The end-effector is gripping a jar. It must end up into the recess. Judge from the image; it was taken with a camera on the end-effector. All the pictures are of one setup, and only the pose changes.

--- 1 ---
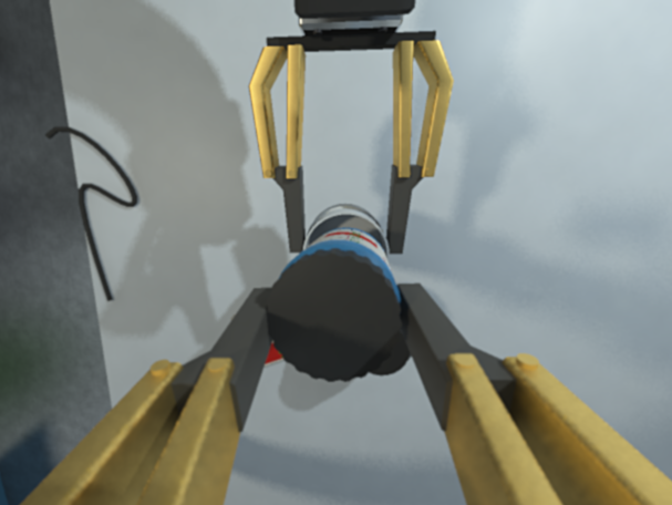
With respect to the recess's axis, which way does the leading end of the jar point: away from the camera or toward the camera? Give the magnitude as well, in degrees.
away, 4°
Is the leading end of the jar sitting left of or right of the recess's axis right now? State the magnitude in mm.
0 mm
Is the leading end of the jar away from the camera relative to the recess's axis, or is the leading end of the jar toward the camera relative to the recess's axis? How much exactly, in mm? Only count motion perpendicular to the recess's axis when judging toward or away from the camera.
away, 3 mm
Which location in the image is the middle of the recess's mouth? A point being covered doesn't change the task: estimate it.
(345,255)
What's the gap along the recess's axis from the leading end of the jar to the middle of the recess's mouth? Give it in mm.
Unclear from nearly end-on: probably 0 to 22 mm. A look from the side would help.

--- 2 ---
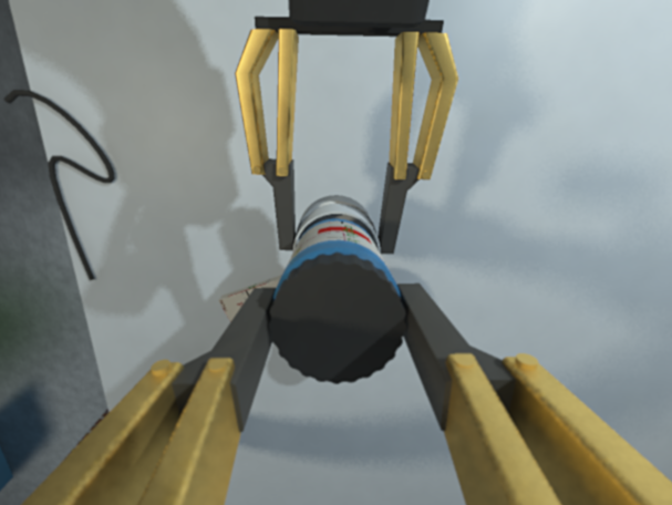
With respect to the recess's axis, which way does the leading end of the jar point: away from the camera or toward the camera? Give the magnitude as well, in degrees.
away, 6°
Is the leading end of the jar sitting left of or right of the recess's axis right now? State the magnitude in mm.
left, 1 mm
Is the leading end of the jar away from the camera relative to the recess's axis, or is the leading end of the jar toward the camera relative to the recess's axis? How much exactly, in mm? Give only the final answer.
toward, 3 mm
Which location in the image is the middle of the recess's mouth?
(336,254)
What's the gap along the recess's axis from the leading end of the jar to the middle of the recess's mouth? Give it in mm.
14 mm

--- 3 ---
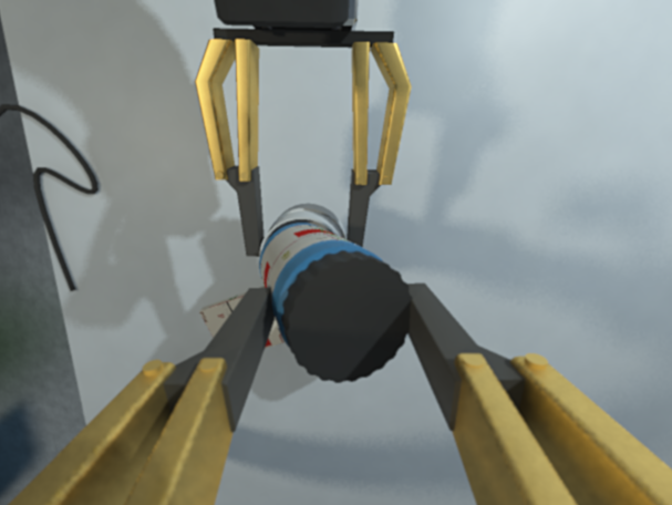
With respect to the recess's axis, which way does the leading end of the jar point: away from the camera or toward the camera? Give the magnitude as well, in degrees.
away, 10°
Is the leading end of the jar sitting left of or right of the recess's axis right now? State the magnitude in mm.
left, 1 mm
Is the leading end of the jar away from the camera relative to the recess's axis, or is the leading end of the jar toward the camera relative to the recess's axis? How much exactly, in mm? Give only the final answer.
toward, 3 mm
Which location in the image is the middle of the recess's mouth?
(302,260)
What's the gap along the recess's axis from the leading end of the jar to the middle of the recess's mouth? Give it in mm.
15 mm

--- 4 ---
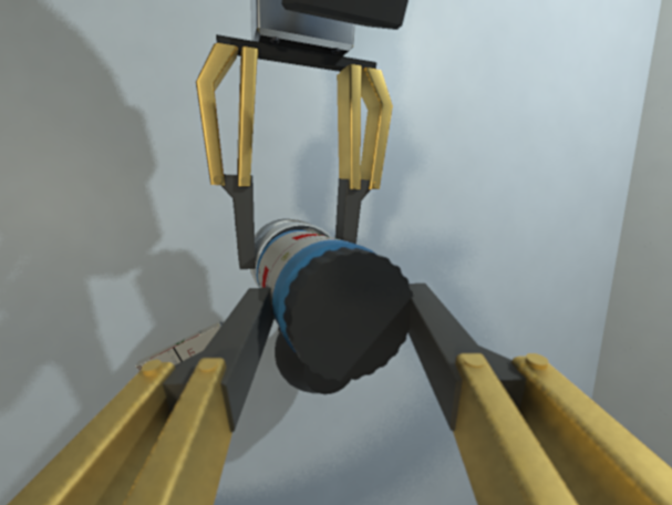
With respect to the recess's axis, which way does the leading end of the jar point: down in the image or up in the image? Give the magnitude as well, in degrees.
0°
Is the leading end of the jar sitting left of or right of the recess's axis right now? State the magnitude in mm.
left, 5 mm
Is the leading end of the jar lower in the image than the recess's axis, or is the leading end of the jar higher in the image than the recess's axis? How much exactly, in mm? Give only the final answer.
higher, 1 mm
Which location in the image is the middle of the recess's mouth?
(301,268)
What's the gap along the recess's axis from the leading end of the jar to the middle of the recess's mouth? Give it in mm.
10 mm

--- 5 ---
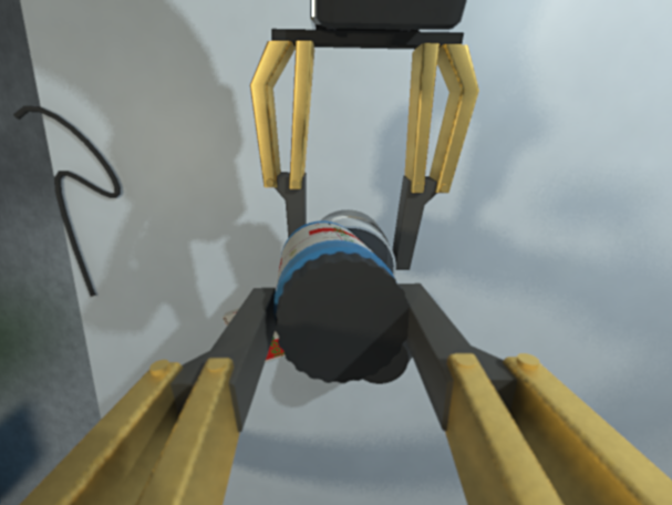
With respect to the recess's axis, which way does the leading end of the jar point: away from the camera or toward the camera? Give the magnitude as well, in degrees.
away, 3°
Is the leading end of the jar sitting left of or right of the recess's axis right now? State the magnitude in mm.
left, 18 mm
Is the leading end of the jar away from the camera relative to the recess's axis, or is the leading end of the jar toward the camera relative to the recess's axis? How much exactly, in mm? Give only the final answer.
toward, 9 mm
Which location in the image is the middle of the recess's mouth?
(349,270)
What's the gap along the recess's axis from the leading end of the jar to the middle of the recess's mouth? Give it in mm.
4 mm

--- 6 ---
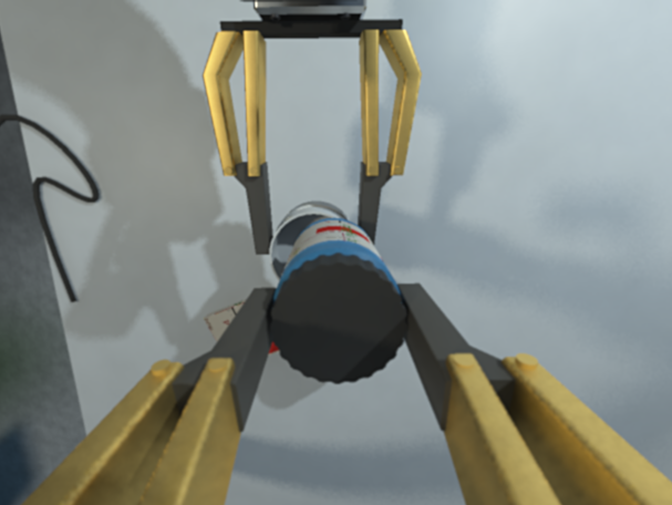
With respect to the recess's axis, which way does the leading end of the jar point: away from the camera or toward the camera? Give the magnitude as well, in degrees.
0°
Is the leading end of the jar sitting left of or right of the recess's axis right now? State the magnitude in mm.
right, 12 mm
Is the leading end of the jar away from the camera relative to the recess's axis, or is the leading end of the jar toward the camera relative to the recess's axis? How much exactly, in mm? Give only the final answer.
toward, 2 mm
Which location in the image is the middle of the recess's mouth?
(314,256)
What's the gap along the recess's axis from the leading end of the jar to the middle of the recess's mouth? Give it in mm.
Unclear at this size: probably 0 to 12 mm. A closer look would settle it.

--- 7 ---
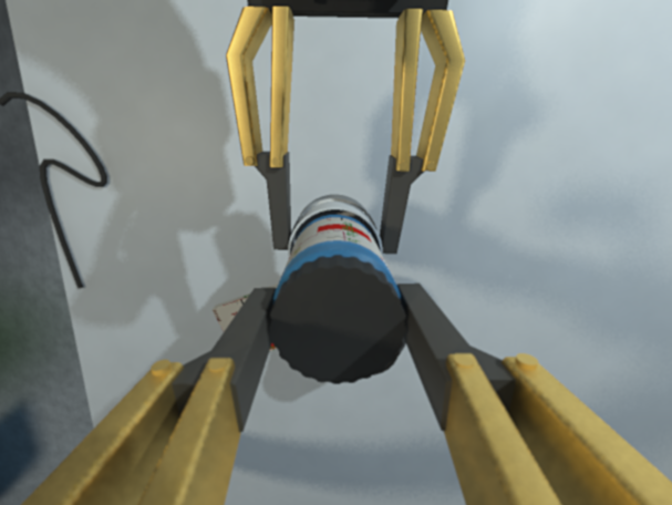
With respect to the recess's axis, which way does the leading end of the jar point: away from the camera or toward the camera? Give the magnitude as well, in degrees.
0°
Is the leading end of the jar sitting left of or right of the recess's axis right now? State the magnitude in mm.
0 mm
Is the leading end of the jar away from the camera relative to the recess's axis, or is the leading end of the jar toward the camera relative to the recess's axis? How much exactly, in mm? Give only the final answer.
0 mm
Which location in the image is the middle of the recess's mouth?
(334,254)
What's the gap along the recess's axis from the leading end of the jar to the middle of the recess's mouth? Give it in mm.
0 mm

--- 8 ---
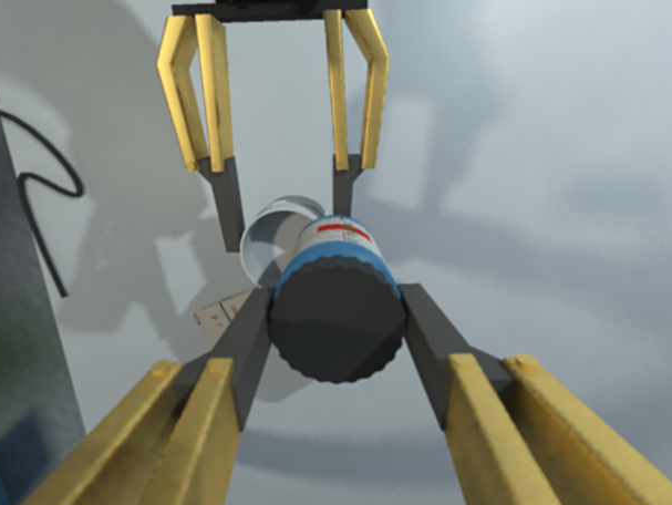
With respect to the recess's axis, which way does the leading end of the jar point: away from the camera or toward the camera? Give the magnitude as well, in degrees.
0°
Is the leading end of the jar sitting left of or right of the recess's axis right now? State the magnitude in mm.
right, 30 mm
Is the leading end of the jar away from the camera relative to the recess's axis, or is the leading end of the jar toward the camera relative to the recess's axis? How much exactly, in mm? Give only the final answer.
toward, 8 mm
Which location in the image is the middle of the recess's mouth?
(286,255)
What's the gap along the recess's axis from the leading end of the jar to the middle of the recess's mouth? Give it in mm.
1 mm
